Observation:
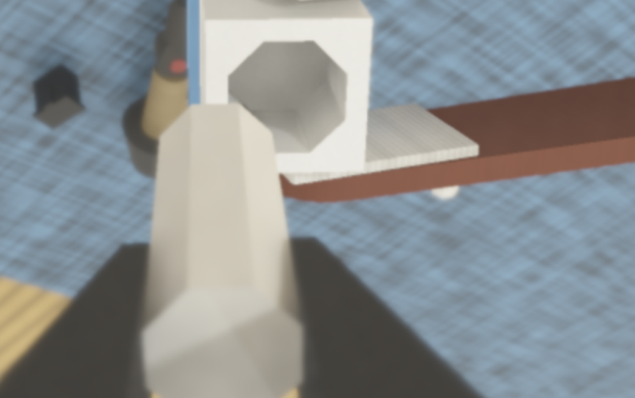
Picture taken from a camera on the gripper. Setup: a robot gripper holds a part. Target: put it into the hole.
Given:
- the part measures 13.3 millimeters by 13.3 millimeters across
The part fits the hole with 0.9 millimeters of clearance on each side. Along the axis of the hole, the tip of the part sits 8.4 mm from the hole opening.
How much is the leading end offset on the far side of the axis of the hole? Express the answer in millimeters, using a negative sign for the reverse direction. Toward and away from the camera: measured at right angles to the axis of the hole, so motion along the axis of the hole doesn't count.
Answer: 1.8

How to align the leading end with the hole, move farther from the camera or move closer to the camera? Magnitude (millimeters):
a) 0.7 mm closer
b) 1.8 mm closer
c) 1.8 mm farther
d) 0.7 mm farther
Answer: b

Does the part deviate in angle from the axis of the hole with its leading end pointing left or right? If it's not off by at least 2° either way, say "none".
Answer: Right

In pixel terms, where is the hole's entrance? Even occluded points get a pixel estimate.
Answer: [287, 98]

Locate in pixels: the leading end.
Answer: [216, 155]

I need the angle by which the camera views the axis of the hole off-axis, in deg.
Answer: 21°

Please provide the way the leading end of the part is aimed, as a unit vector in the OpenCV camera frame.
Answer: [-0.03, -0.39, 0.92]

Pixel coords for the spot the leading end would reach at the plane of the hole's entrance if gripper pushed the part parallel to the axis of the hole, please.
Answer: [212, 129]
